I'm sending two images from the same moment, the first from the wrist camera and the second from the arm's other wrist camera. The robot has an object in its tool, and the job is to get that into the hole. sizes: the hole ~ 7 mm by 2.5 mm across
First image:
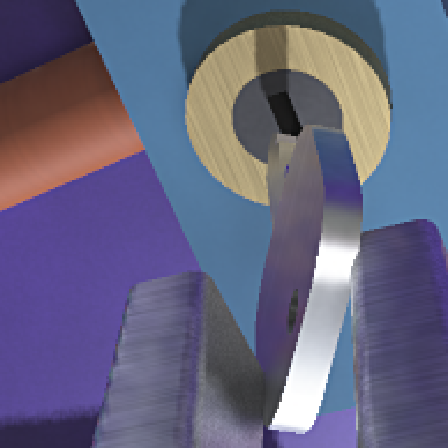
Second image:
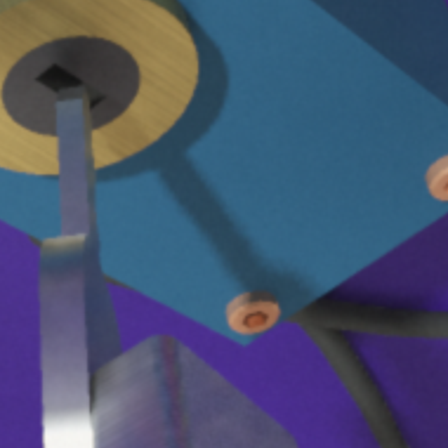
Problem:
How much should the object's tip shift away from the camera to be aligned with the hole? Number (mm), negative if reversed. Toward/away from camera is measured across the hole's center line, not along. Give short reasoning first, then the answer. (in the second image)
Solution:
The second image: tip at (74, 93), hole at (71, 87)
The first image: tip at (280, 142), hole at (287, 119)
Let g be the gap along the axis, d the offset away from the second image's camera, and s the offset to the right in the second image
s ≈ 0.1 mm
In the second image it looks 0.6 mm out along the axis: 0.72 g + 0.69 d = 0.6
In the first image it looks 2.6 mm out along the axis: 0.48 g - 0.88 d - 0.06 s = 2.6
Solving: g = 2.4 mm, d = -1.6 mm
Answer: 1.6

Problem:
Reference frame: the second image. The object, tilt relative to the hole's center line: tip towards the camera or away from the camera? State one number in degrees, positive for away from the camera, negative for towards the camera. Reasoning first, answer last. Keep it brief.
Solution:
Tip at (74, 93)
30 mm back along its center line: (90, 406)
If it were straight, that would be at (138, 372)
The difference has a component of 29.3 px away from the camera
At about 7.02 px/mm, that's 29.3 / 7.02 = 4.2 mm
Its tail end leans asin(4.2 / 30) = 8° that way, so its tip points towards the camera
Answer: -8

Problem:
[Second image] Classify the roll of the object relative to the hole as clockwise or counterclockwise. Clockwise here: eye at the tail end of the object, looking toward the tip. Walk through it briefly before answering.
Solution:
Across its tip, its midline runs from (61, 95) to (86, 92)
Matched to the hole, that would run from (64, 99) to (83, 88)
So it's rolled about 34° clockwise
Answer: clockwise

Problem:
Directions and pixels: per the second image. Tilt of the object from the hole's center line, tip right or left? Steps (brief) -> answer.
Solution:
Tip at (74, 93)
30 mm back along its center line: (90, 406)
If it were straight, that would be at (138, 372)
The difference has a component of 55.4 px left
At about 12.91 px/mm, that's 55.4 / 12.91 = 4.3 mm
Its tail end leans asin(4.3 / 30) = 8° that way, so its tip points right
Answer: right

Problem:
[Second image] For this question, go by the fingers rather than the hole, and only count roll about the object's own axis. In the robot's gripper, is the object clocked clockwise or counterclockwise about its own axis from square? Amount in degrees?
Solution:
clockwise, 31°
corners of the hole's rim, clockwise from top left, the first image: (266, 96), (286, 90), (308, 142), (287, 148)
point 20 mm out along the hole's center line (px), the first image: (267, 213)
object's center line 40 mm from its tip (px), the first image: (313, 328)
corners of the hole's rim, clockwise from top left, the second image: (34, 79), (54, 62), (107, 95), (87, 111)
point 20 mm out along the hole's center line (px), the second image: (110, 259)
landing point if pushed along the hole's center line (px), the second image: (69, 74)
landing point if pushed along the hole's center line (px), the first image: (282, 131)

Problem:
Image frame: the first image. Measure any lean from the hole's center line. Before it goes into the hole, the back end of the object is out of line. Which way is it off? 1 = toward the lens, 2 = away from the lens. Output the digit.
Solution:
1

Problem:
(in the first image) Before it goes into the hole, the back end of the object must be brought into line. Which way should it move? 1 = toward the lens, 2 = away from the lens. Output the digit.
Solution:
2
